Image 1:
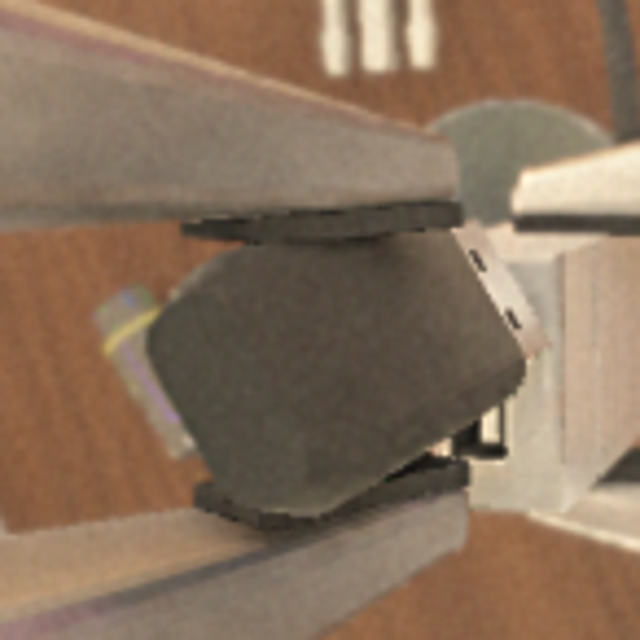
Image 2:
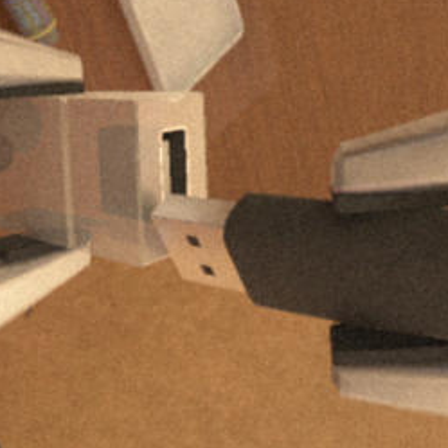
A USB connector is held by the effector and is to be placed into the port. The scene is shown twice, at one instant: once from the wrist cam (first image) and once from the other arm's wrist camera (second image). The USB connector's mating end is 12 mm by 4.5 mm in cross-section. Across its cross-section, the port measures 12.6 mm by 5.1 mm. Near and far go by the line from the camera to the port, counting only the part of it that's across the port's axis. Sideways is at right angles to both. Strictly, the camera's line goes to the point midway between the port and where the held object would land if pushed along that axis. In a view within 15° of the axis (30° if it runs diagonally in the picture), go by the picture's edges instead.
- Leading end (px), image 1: (493, 295)
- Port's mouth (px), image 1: (475, 385)
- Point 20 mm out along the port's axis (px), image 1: (390, 432)
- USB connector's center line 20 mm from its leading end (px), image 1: (408, 329)
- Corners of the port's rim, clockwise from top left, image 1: (443, 309), (503, 310), (508, 460), (449, 457)
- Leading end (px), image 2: (175, 237)
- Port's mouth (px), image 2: (175, 176)
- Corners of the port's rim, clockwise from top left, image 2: (160, 131), (185, 127), (189, 218), (164, 226)
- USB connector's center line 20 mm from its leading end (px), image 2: (310, 259)
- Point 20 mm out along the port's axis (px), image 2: (308, 189)
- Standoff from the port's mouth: 1 mm
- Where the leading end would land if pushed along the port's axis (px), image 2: (166, 235)
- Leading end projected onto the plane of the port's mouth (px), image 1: (498, 293)

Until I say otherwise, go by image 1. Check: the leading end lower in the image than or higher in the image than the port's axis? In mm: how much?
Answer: Higher, 6 mm

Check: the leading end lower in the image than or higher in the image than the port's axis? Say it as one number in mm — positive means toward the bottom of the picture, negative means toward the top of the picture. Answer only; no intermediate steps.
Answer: -6

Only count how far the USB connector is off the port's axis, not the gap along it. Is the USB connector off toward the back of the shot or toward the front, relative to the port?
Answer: Toward the front

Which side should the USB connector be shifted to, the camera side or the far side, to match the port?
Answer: The far side, 5 mm.

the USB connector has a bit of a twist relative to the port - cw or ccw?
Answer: ccw

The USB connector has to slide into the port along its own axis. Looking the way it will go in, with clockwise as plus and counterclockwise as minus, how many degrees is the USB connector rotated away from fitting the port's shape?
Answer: -31°

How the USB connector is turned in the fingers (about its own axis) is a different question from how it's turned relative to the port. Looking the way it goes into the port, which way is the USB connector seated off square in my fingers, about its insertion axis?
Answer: Counterclockwise

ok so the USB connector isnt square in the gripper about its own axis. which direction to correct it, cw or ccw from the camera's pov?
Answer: cw

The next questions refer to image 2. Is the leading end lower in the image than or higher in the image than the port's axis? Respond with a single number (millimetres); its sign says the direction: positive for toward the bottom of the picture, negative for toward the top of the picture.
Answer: 8
